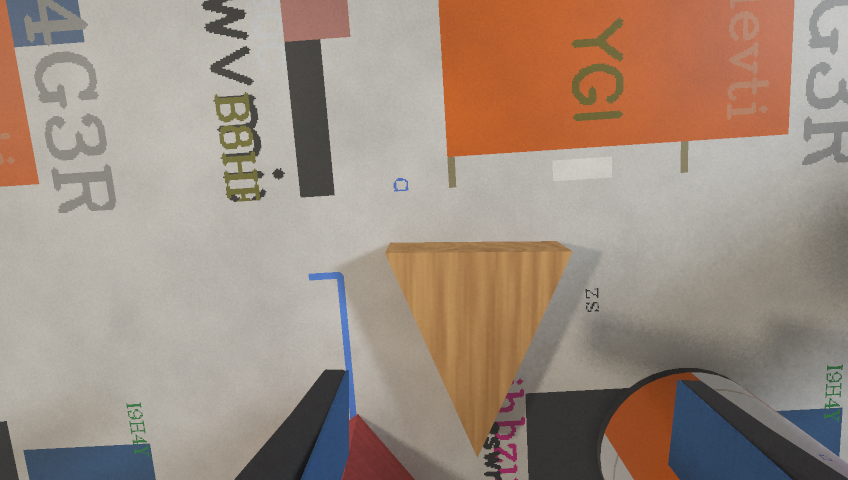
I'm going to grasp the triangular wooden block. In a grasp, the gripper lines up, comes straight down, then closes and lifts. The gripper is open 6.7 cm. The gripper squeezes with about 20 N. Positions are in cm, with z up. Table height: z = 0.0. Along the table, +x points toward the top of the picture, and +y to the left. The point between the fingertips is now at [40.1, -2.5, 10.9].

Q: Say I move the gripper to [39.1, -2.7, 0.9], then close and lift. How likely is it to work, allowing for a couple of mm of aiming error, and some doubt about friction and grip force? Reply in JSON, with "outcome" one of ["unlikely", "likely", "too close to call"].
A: {"outcome": "likely"}

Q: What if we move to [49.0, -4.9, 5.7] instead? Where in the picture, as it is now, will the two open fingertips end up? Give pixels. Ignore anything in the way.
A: [455, 26] and [695, 31]
